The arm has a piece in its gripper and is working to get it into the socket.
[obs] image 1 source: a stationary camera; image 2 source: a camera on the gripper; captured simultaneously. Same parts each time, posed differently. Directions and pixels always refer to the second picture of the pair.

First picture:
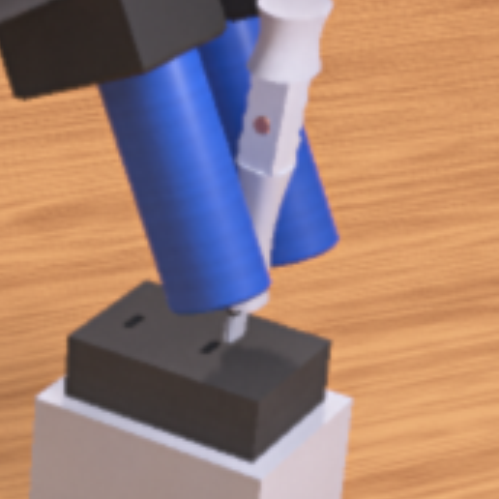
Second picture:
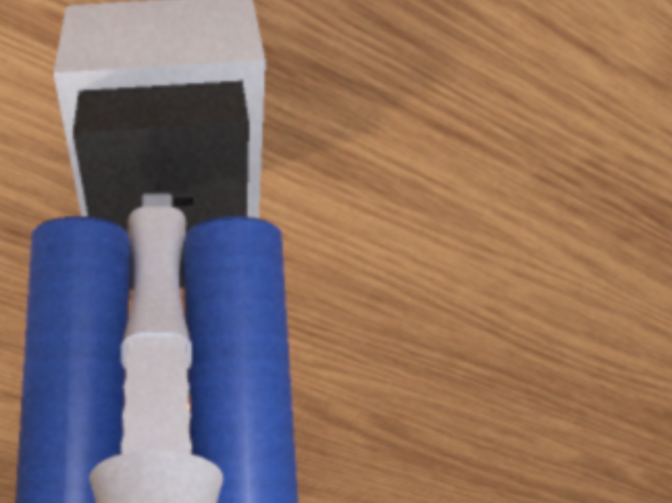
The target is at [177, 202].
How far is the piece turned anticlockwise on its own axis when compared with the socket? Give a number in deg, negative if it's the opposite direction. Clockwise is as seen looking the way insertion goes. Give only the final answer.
-4.0

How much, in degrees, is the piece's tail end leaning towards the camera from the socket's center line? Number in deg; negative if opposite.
4.9

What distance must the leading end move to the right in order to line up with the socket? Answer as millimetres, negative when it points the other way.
3.4

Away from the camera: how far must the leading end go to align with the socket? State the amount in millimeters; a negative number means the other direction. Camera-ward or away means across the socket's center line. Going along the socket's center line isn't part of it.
2.3

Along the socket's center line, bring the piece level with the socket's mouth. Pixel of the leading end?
[156, 192]

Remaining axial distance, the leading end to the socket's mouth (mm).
1.5 mm

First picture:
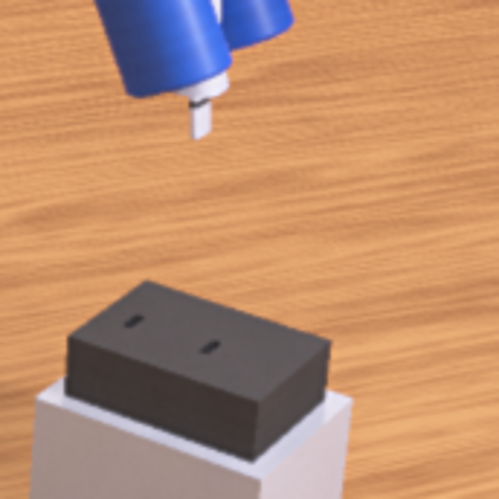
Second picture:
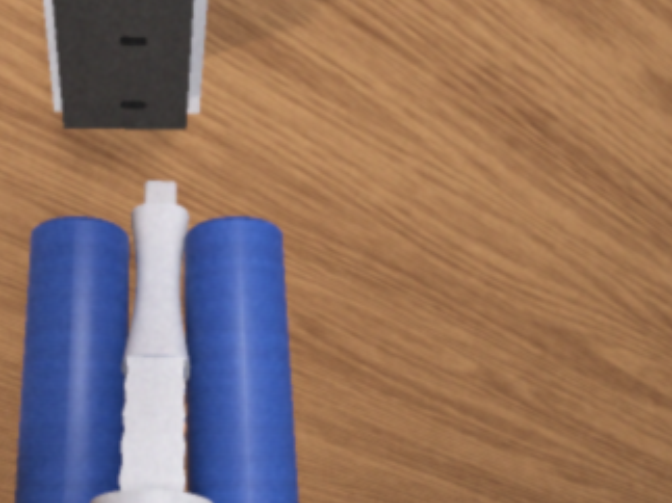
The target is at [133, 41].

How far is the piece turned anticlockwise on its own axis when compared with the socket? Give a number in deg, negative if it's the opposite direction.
1.0

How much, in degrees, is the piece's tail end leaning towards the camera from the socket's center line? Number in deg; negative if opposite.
-6.3

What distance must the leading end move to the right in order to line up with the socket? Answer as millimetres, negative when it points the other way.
-5.3

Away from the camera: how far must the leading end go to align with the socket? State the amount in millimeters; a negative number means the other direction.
-2.6

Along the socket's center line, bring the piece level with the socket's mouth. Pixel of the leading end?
[159, 54]

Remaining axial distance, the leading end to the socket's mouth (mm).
40.3 mm

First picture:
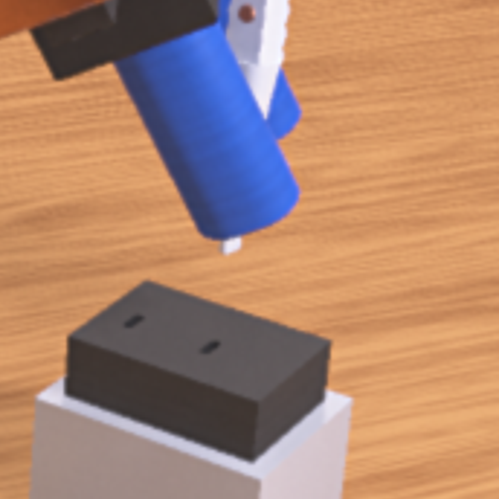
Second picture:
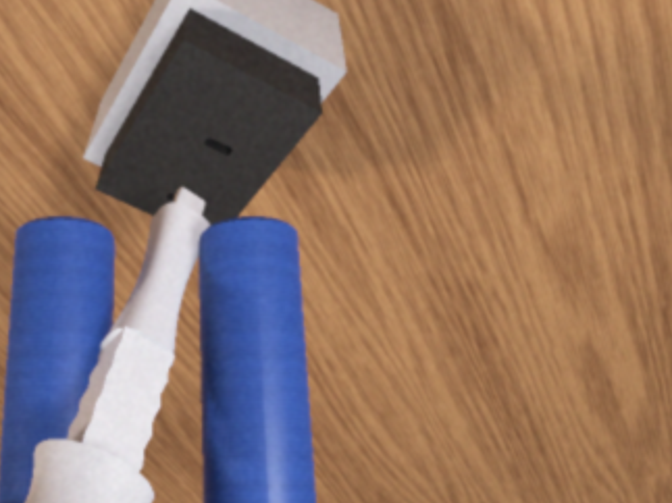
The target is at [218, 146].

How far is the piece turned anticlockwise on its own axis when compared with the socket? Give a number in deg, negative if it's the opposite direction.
-4.5

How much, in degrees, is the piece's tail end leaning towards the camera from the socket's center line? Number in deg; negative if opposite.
1.4

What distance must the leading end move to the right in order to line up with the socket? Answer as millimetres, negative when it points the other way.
3.6

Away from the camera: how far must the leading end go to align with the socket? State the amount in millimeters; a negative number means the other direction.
1.6

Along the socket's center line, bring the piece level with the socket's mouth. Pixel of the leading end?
[198, 137]

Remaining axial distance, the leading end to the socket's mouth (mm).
16.7 mm

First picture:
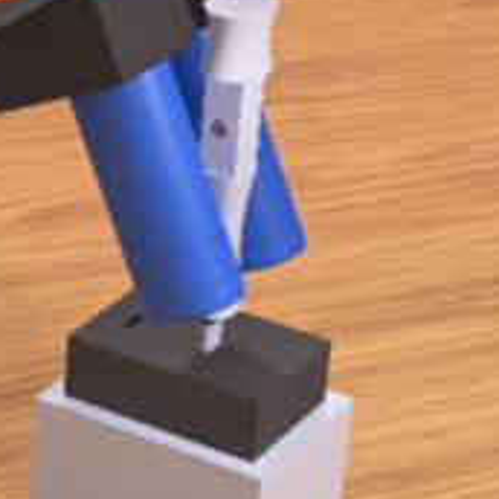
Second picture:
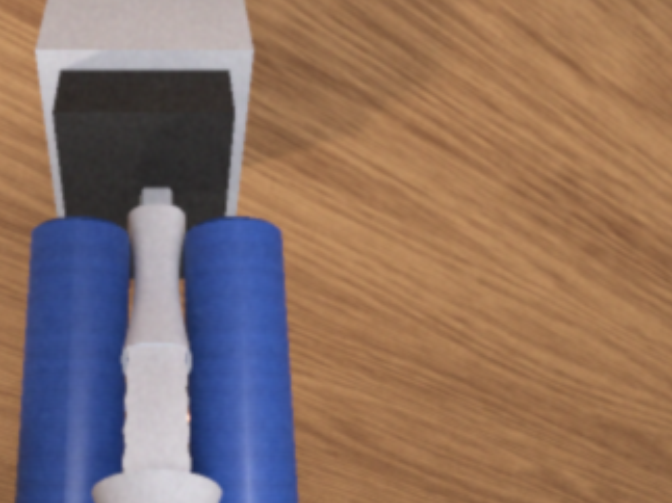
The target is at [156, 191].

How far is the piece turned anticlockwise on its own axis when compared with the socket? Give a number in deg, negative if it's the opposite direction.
0.0

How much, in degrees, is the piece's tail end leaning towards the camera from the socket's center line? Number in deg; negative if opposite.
0.0

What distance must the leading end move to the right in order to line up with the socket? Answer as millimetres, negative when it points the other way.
0.0

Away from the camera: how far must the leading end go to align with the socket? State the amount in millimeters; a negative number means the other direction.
0.0

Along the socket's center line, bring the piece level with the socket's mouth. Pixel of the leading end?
[156, 191]

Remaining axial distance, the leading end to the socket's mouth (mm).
0.2 mm

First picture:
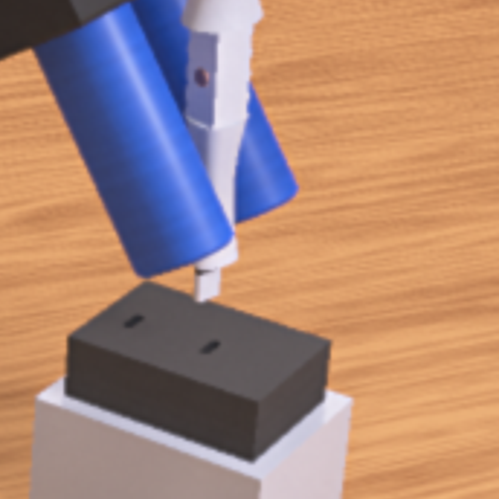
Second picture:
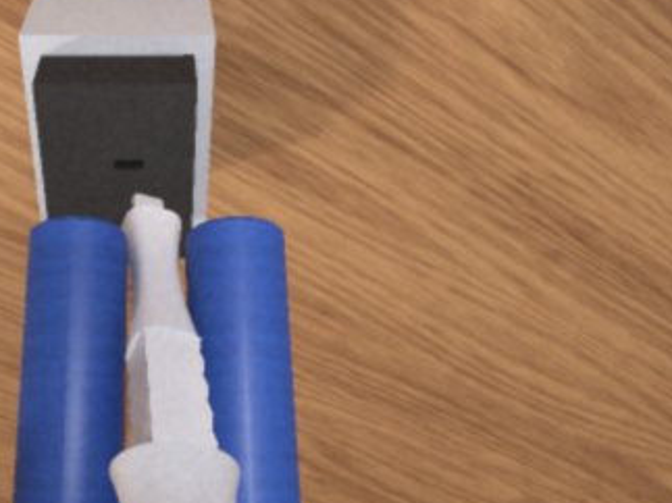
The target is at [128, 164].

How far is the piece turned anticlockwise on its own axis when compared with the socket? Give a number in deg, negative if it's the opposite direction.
-19.0

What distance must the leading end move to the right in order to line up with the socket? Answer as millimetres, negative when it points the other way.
-3.3

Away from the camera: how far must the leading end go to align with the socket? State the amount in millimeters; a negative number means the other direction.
0.2

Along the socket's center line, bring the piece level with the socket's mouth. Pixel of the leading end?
[147, 164]

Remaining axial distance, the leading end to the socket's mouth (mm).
11.0 mm

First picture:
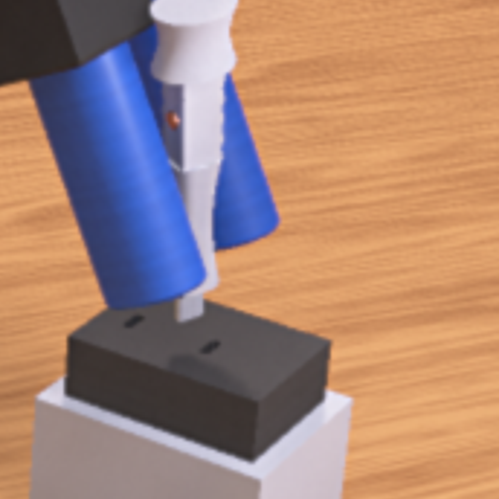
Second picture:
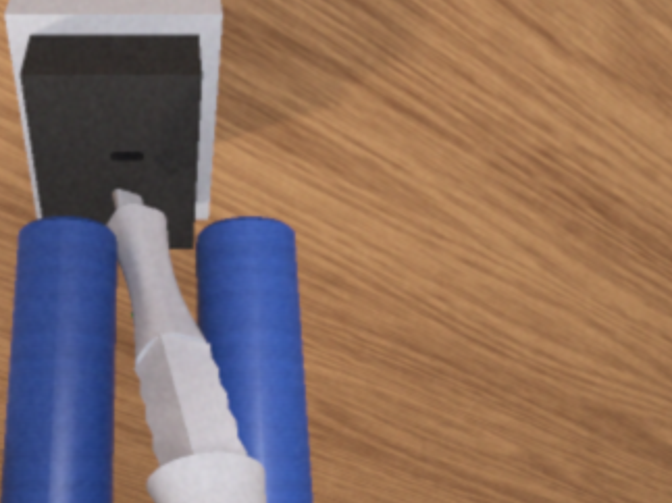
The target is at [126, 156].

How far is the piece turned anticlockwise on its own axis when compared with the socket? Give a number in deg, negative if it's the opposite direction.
-29.4

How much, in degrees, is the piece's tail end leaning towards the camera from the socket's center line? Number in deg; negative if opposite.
3.1

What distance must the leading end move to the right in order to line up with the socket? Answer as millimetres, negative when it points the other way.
-0.3

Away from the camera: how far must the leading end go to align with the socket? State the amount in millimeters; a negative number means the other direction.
-4.4

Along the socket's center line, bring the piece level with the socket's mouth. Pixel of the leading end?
[127, 177]

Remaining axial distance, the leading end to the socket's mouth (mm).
4.5 mm
